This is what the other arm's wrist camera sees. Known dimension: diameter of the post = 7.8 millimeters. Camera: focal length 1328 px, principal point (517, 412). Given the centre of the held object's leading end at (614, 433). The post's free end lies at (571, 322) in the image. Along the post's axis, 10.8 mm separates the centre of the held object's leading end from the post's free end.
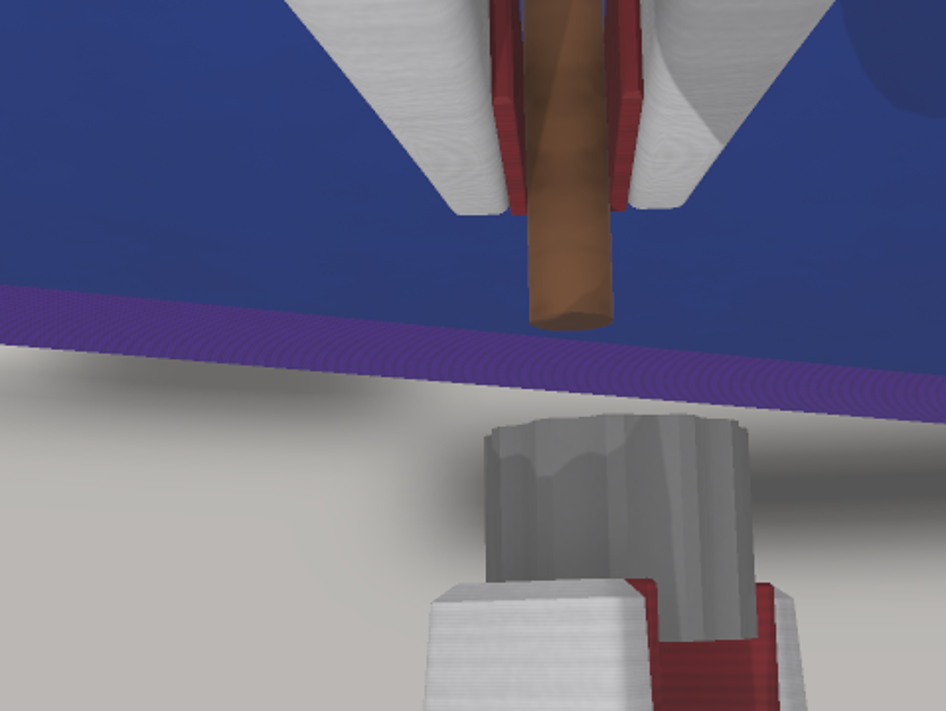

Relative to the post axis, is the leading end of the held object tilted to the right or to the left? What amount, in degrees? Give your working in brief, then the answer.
Leading end at (614, 433)
10 mm back along its center line: (618, 544)
If it were straight, that would be at (618, 544)
The difference has a component of 0.0 px to the right
At about 11.19 px/mm, that's 0.0 / 11.19 = 0.0 mm
Its back end leans asin(0.0 / 10) = 0° that way
Answer: 0 degrees
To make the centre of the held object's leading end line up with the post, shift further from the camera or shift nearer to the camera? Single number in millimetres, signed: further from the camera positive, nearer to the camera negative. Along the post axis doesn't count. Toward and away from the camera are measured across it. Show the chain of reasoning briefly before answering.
Leading end at (614, 433), post at (571, 322)
Gap along the axis ≈ 10.8 mm
Pushed straight on, it lands at (610, 317)
Its miss has a component of 3.6 px nearer to the camera
Scale that way ≈ 2.41 px/mm
Offset = 3.6 / 2.41 = 1.5 mm
Answer: 1.5
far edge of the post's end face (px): (572, 331)
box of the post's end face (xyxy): [529, 312, 613, 331]
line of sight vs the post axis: 77 degrees
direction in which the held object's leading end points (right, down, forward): [-0.02, -0.99, 0.16]
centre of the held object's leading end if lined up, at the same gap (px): (574, 437)
